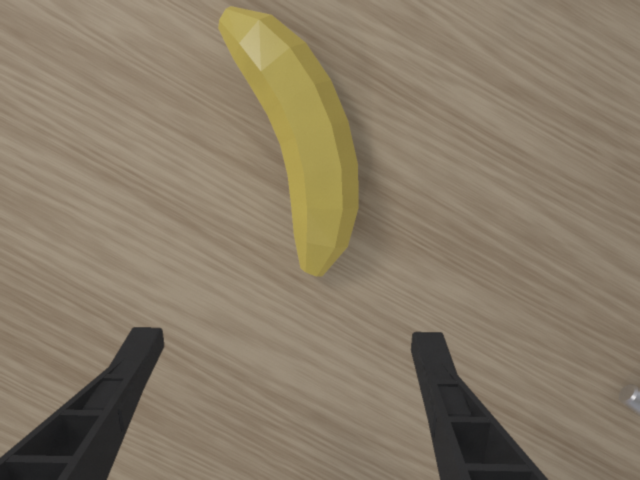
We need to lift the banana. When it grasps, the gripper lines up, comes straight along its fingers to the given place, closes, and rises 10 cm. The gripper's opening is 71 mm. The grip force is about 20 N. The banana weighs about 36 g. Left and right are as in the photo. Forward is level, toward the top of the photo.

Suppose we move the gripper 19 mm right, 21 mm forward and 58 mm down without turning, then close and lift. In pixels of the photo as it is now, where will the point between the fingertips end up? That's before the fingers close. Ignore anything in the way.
(347, 238)

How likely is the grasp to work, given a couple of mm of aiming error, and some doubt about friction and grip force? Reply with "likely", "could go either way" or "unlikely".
could go either way

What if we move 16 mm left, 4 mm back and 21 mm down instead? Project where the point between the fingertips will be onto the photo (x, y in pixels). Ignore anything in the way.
(242, 328)

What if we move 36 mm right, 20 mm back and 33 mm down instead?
(396, 363)
